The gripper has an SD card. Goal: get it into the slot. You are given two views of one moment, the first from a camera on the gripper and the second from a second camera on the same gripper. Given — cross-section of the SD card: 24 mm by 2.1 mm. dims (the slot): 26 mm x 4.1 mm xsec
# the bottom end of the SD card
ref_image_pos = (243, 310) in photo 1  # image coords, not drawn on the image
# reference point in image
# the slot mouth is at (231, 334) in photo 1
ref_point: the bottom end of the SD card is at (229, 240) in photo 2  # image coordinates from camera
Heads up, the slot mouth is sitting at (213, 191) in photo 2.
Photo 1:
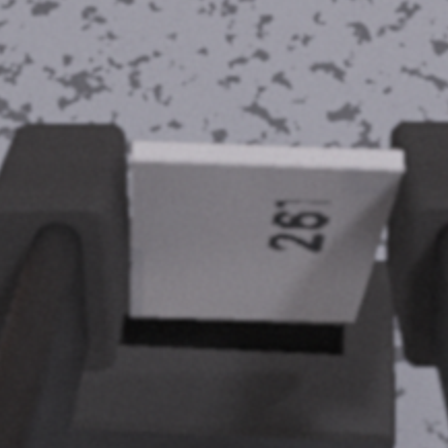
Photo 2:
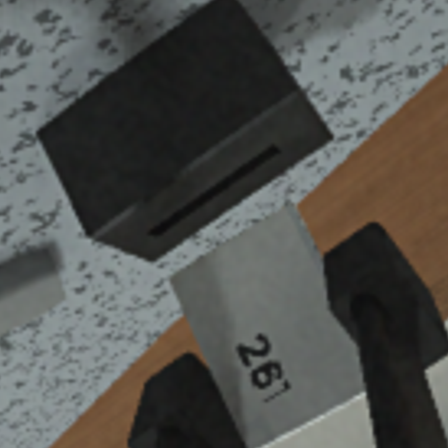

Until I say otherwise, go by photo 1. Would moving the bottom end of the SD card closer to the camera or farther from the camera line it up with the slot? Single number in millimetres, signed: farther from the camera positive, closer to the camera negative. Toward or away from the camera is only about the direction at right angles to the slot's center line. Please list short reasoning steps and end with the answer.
Photo 1: leading end at (243, 310), slot at (231, 334)
Photo 2: leading end at (229, 240), slot at (213, 191)
Let g be the gap along the axis, d the offset away from photo 1's camera, and s the offset to the right in photo 1
s ≈ 1.3 mm
In photo 1 it looks 2.6 mm out along the axis: 0.42 g + 0.91 d - 0.01 s = 2.6
In photo 2 it looks 8.1 mm out along the axis: 0.91 g + 0.4 d + 0.1 s = 8.1
Solving: g = 9.4 mm, d = -1.5 mm
Answer: 1.5
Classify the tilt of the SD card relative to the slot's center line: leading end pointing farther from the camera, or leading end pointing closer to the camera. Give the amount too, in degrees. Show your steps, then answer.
If it were straight, the SD card would be seen about 26° from end-on
It's seen about 26° from end-on
Its rear end leans 26 - 26 = 0°
Answer: 0°
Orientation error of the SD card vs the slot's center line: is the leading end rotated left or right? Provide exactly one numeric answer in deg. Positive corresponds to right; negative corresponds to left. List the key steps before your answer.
Leading end at (243, 310)
30 mm back along its center line: (266, 166)
If it were straight, that would be at (243, 164)
The difference has a component of 22.8 px right
At about 11.19 px/mm, that's 22.8 / 11.19 = 2.0 mm
Its rear end leans asin(2.0 / 30) = 4° that way, so its leading end points left
Answer: -4
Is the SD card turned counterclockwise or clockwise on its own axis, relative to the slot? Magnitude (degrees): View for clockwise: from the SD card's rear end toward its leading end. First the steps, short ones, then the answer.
Across its leading end, its midline runs from (131, 307) to (353, 313)
Matched to the slot, that would run from (132, 302) to (353, 319)
So it's rolled about 3° counterclockwise
Answer: Counterclockwise, 3°
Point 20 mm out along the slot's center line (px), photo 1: (230, 252)
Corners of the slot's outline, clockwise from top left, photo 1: (120, 313), (344, 324), (344, 356), (116, 345)
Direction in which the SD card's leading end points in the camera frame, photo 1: [-0.09, 0.51, 0.86]
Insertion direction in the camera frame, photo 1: [-0.02, 0.52, 0.86]
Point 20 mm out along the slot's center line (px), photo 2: (271, 291)
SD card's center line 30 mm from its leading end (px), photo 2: (311, 408)
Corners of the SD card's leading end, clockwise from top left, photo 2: (167, 277), (290, 200), (294, 203), (173, 278)
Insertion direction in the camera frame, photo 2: [-0.49, -0.84, 0.22]
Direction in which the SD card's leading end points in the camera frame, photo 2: [-0.43, -0.88, 0.21]
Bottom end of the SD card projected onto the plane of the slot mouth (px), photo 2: (203, 194)
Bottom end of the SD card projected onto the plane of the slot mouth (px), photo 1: (243, 346)
